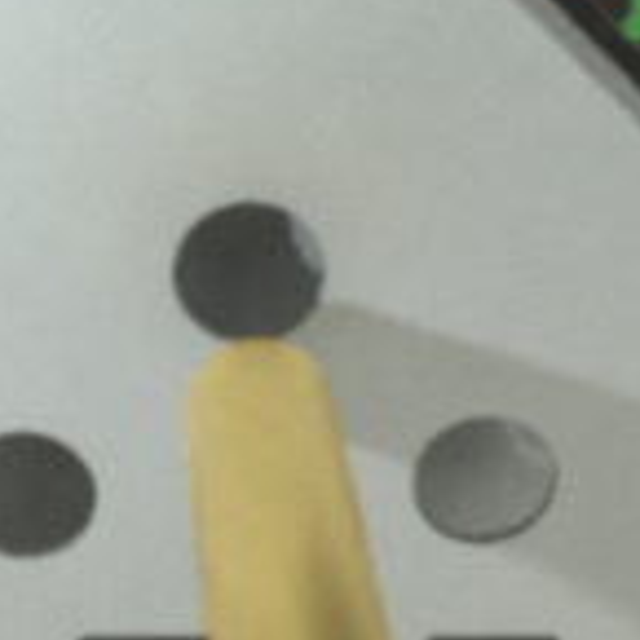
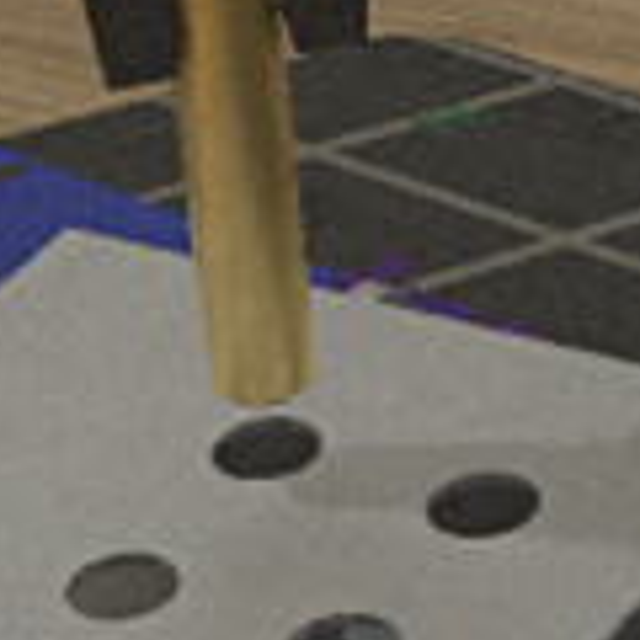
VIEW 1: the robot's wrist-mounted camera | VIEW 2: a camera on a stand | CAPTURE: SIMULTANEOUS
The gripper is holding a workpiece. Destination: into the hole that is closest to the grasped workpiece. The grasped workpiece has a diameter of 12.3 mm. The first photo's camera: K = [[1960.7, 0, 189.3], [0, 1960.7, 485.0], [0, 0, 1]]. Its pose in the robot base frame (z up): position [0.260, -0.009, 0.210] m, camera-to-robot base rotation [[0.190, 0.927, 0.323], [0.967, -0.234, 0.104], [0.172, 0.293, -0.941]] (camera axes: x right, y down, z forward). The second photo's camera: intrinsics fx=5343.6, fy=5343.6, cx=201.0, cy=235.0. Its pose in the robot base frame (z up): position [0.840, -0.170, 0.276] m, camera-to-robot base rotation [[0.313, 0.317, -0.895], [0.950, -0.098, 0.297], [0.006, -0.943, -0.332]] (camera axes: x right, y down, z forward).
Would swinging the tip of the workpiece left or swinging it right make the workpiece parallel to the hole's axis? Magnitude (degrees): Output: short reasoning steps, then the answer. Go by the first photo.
Tip at (255, 401)
30 mm back along its center line: (287, 593)
If it were straight, that would be at (268, 593)
The difference has a component of 18.0 px right
At about 14.82 px/mm, that's 18.0 / 14.82 = 1.2 mm
Its rear end leans asin(1.2 / 30) = 2° that way, so its tip points left
Final answer: 2° right
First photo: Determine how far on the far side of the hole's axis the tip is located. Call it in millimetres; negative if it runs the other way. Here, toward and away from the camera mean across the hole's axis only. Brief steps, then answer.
The first photo: tip at (255, 401), hole at (249, 274)
The second photo: tip at (263, 384), hole at (266, 448)
Let g be the gap along the axis, d the offset away from the first photo's camera, and s the offset to the right in the first photo
s ≈ -0.2 mm
In the first photo it looks 10.2 mm out along the axis: 0.37 g + 0.93 d = 10.2
In the second photo it looks 7.1 mm out along the axis: 0.83 g - 0.55 d + 0.09 s = 7.1
Solving: g = 12.5 mm, d = 6.0 mm
Final answer: +6.0
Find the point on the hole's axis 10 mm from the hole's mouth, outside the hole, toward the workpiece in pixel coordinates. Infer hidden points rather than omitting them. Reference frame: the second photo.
(255, 376)
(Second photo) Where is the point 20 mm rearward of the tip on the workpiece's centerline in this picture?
(246, 234)
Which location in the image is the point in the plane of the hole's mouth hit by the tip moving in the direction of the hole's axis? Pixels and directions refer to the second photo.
(277, 475)
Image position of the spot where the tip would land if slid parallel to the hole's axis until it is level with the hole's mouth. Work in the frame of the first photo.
(251, 338)
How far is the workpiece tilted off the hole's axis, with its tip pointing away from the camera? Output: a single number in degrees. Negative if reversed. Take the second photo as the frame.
0
